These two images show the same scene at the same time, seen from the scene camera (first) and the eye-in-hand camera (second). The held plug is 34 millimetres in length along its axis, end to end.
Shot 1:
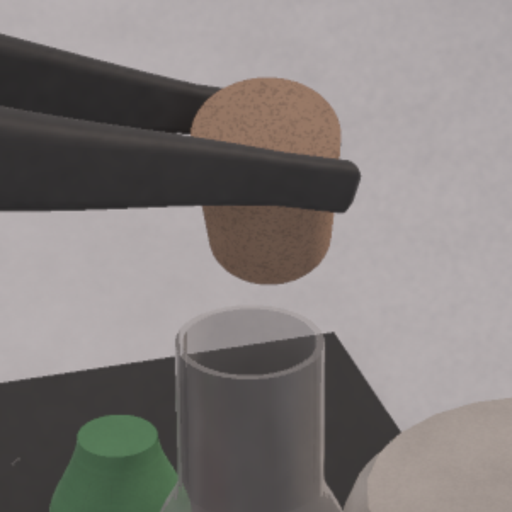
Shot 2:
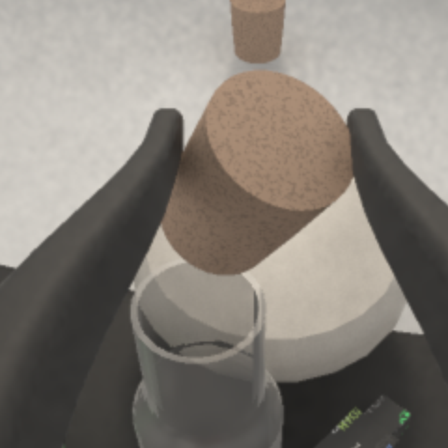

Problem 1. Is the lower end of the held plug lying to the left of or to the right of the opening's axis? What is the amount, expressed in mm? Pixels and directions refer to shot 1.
right, 4.5 mm

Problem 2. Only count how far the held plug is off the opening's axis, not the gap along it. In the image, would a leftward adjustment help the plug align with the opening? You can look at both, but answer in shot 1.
Yes

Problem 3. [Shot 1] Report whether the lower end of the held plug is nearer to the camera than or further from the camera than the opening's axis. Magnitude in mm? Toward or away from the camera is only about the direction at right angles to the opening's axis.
nearer, 3.8 mm

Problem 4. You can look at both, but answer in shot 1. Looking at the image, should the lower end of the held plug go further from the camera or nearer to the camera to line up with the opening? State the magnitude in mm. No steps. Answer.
further, 3.8 mm

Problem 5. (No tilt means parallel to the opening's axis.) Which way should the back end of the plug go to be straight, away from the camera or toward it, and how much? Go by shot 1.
Away from the camera, 27 degrees.

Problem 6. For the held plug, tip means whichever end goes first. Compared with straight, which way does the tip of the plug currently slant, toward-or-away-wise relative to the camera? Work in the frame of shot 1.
Away from the camera

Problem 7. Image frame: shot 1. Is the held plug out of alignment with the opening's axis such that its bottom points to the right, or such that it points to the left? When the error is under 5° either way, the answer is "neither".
neither
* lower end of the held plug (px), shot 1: (269, 234)
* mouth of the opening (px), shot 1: (249, 341)
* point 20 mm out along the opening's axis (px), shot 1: (249, 260)
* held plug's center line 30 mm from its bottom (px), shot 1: (266, 147)
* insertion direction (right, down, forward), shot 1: [0.02, 0.90, 0.44]
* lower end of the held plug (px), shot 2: (216, 220)
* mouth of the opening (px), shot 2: (197, 307)
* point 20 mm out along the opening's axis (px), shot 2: (193, 252)
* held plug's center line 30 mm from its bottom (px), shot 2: (274, 148)
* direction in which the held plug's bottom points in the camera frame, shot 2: [-0.41, 0.53, 0.74]
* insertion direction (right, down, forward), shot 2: [-0.01, 0.77, 0.64]
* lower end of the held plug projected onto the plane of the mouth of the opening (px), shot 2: (220, 300)
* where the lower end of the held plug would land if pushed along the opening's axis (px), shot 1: (270, 349)

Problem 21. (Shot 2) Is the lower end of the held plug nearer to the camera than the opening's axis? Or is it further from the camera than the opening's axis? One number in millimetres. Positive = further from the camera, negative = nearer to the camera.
1.6

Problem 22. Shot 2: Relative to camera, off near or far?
Far
